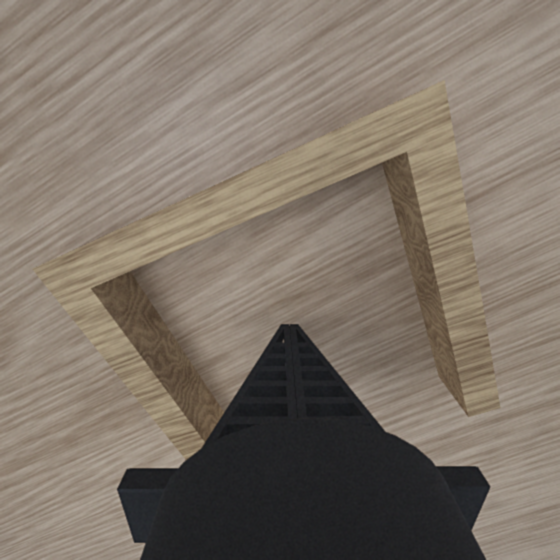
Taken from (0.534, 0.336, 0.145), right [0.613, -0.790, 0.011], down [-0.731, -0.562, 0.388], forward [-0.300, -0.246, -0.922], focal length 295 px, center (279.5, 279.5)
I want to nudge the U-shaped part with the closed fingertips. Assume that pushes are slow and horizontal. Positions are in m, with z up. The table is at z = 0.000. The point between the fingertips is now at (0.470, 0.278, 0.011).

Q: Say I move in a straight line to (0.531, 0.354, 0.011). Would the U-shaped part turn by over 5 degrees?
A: No.

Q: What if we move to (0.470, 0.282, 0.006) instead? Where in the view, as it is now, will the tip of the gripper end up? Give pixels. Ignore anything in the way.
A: (283, 320)

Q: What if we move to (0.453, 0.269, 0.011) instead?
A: (282, 359)

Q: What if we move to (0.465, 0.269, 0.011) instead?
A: (296, 344)

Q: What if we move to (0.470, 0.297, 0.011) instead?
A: (261, 310)
